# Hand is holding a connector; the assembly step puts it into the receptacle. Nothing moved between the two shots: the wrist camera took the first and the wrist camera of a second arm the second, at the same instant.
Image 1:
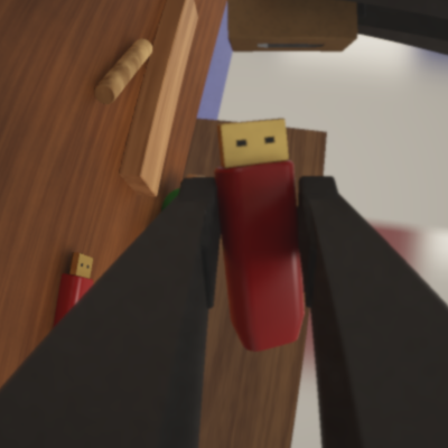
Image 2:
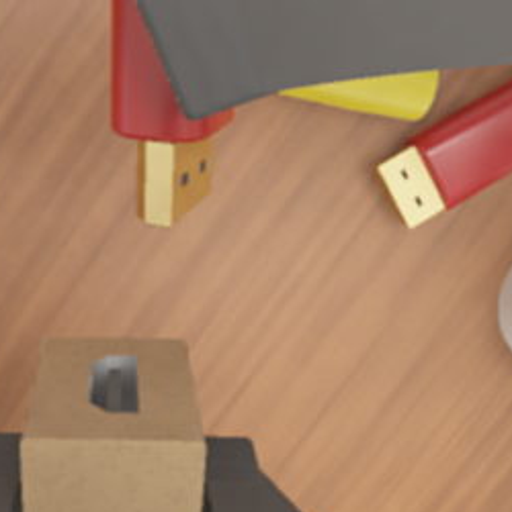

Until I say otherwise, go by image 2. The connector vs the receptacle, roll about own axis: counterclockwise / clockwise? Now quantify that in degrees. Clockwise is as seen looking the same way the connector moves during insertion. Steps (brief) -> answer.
Across its leading end, its midline runs from [152, 205] to [192, 210]
Matched to the receptacle, that would run from [151, 207] to [193, 208]
So it's rolled about 22° clockwise
Answer: clockwise, 22°
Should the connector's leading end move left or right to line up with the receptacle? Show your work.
Leading end at [172, 207], receptacle at [114, 382]
Gap along the axis ≈ 16.7 mm
Pushed straight in, it lands at [166, 350]
Its miss has a component of 51.4 px right
Scale that way ≈ 9.18 px/mm
Offset = 51.4 / 9.18 = 5.6 mm
Answer: left
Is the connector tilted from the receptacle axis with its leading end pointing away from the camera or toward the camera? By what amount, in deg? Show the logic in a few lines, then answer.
If it were straight, the connector would be seen about 77° from end-on
It's seen about 73° from end-on
Its tail end leans 77 - 73 = 4° toward the camera, so its leading end points away from the camera
Answer: away, 4°
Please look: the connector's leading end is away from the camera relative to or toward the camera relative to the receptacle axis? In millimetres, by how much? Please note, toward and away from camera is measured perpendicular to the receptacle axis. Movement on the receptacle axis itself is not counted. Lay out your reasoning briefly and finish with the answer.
Image 2: leading end at [172, 207], receptacle at [114, 382]
Image 1: leading end at [249, 121], receptacle at [290, 45]
Let g be the gap along the axis, d the offset away from image 2's camera, and s the offset to the right in image 2
s ≈ 5.6 mm
In image 2 it looks 19.0 mm out along the axis: 0.91 g + 0.41 d - 0.01 s = 19.0
In image 1 it looks -8.7 mm across the axis (right is positive): -0.99 d + 0.11 s = -8.7
Solving: g = 16.7 mm, d = 9.4 mm
Answer: away, 9.4 mm
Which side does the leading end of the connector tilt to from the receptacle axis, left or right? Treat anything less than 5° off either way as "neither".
neither
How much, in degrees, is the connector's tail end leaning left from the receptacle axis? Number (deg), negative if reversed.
0
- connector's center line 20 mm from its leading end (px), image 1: [258, 215]
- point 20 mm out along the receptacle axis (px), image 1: [292, 135]
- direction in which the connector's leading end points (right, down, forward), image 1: [-0.10, -0.98, -0.19]
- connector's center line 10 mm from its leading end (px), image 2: [175, 117]
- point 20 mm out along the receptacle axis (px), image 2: [116, 194]
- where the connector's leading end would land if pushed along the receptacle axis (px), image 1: [248, 41]
